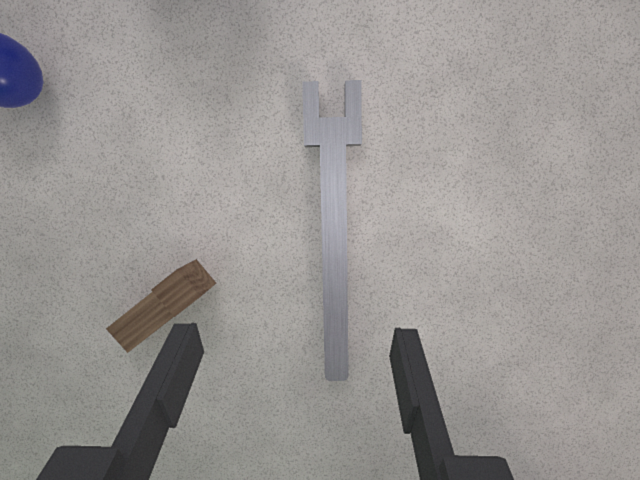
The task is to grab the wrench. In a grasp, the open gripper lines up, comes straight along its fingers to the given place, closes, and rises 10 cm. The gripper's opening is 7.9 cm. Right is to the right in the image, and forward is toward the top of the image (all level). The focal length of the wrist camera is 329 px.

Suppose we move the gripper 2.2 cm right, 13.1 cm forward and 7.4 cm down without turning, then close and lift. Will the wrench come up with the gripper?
No

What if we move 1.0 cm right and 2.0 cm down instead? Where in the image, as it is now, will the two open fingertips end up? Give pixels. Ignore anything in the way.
(237, 318) and (403, 322)

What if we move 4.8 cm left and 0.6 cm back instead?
(87, 350) and (275, 354)

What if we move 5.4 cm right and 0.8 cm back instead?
(331, 356) and (521, 360)

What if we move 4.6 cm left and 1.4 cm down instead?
(113, 323) and (284, 327)
